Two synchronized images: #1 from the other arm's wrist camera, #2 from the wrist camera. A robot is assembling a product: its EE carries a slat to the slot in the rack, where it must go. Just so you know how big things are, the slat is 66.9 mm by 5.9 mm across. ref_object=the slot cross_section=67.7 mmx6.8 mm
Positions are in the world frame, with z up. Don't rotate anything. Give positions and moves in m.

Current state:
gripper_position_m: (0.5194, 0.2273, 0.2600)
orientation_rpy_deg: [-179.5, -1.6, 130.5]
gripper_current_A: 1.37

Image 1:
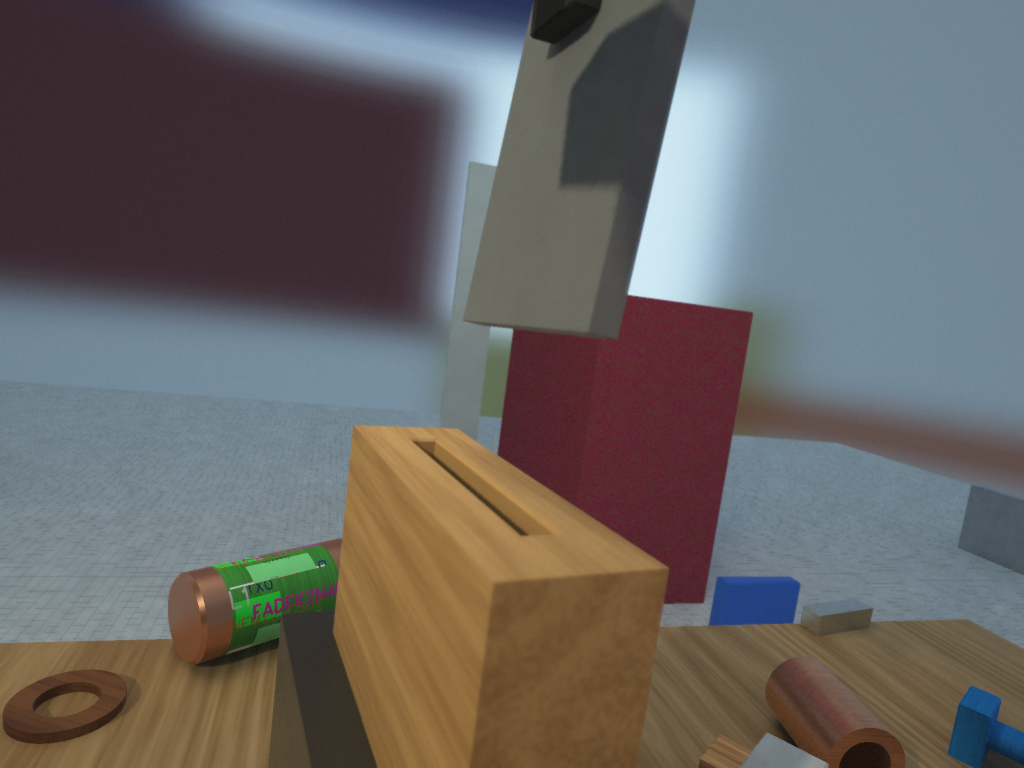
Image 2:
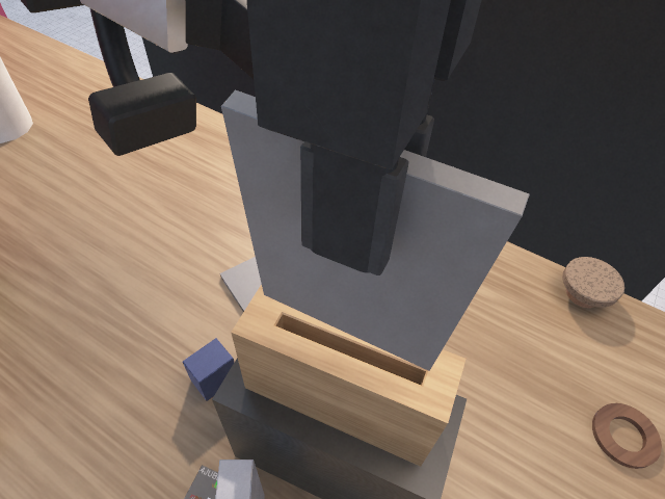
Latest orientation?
[-179.5, -1.6, 130.5]
